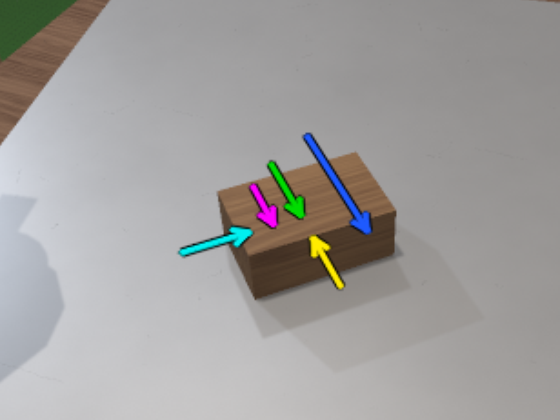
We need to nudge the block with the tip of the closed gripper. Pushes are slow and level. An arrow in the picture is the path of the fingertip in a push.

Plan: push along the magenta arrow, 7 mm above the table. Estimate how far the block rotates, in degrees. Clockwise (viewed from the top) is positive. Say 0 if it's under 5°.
-24

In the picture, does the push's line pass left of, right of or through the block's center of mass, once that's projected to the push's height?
Left of it

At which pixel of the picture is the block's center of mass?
(307, 223)
